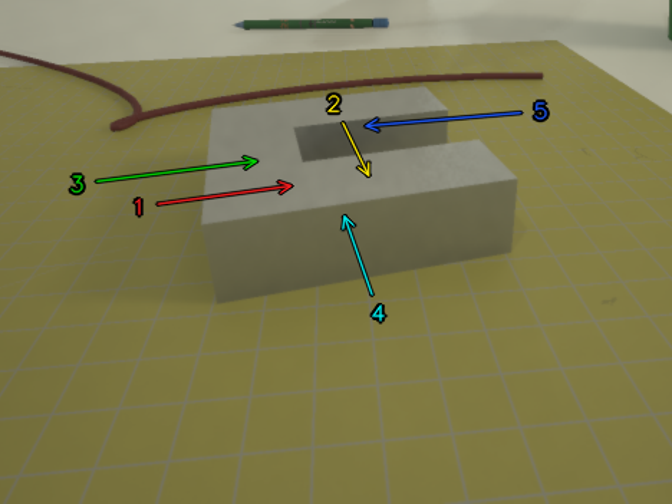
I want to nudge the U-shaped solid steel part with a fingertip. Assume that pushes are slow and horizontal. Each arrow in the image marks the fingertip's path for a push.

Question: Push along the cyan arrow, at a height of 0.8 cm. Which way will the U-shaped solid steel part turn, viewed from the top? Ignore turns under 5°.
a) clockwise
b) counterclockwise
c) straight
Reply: c
